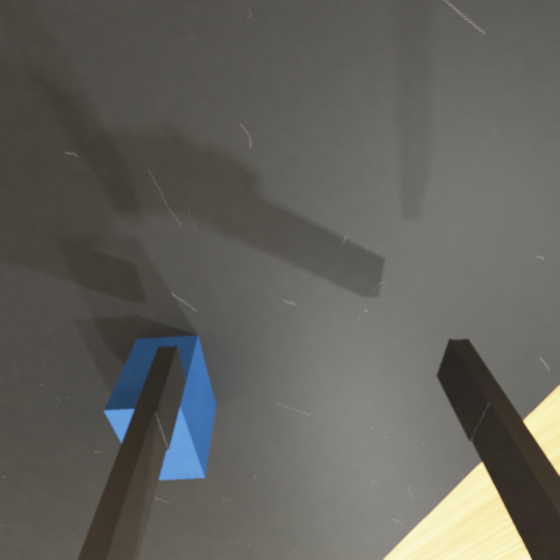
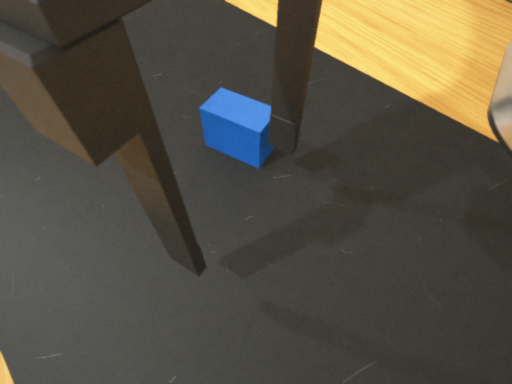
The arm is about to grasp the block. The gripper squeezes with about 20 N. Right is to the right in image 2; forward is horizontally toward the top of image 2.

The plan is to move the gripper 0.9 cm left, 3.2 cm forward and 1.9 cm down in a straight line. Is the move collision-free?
No.
